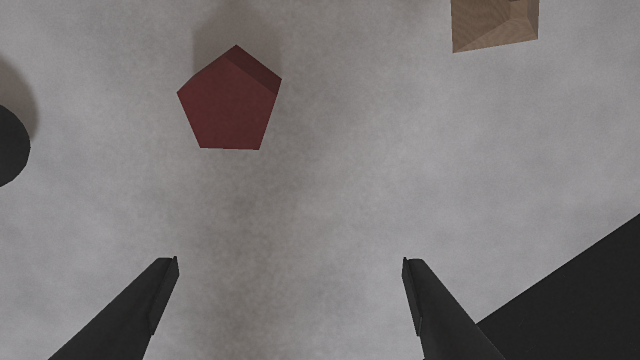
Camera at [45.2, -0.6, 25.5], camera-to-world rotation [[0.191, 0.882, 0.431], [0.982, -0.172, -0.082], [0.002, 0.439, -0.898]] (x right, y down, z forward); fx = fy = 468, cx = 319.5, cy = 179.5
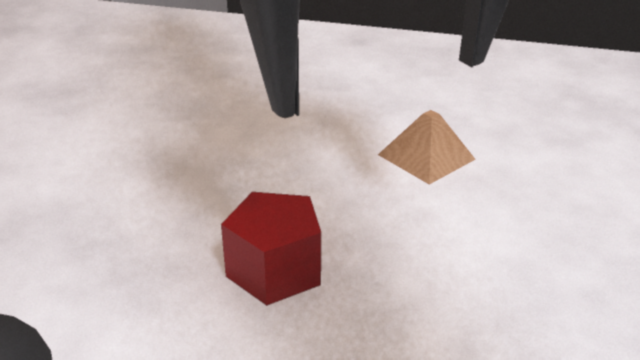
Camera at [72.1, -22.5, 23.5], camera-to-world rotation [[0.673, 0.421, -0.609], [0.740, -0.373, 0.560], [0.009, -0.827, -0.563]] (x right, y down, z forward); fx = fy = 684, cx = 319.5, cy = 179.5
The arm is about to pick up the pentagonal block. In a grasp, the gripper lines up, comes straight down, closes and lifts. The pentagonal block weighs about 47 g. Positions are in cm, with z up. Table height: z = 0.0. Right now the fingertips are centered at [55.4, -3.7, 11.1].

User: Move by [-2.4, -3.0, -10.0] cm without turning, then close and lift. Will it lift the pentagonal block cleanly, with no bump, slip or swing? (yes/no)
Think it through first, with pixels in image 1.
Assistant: Open fingertips: [161, 129] and [314, 129]
Their height above the table: 1.1 cm
Way in: clear.
The fingers overlap it by 2.2 cm from their tips.
Width at the pads: 3.3 cm
Once gripped, the pads press on it about 20° from head-on.
Weight: about 47 g
Center of mass: [233, 100], 1.9 cm horizontally from the middle of where it's gripped
The pads can hold that.
Answer: yes

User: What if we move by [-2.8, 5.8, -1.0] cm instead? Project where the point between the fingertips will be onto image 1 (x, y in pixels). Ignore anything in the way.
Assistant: [433, 160]

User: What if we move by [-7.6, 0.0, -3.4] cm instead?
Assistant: [250, 45]

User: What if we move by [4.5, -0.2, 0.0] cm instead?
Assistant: [308, 353]

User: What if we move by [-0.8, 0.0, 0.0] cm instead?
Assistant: [285, 247]

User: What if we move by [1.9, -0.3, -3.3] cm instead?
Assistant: [298, 256]

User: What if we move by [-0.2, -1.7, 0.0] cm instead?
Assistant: [246, 269]

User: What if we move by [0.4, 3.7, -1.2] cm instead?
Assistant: [385, 242]
